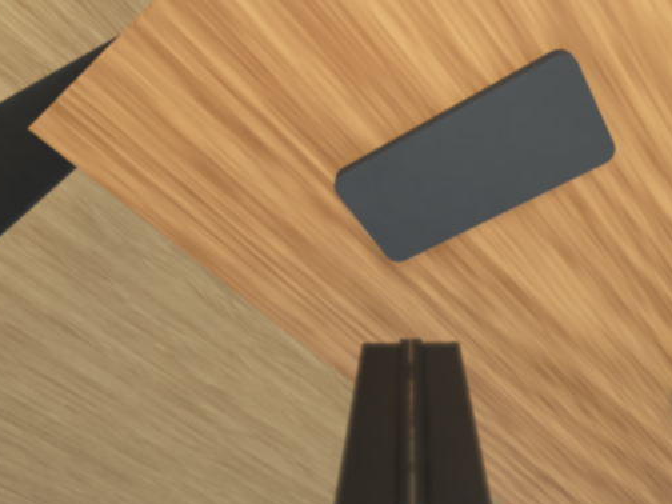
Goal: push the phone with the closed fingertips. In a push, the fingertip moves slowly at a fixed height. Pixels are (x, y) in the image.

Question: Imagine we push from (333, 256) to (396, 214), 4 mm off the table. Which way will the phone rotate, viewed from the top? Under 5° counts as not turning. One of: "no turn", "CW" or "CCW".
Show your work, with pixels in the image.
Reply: In the image, it goes mostly right.
The center of mass is at (471, 165).
The push's line passes through the center of mass.
Pushing right, through the center of mass, slides it with almost no turn.
Answer: no turn
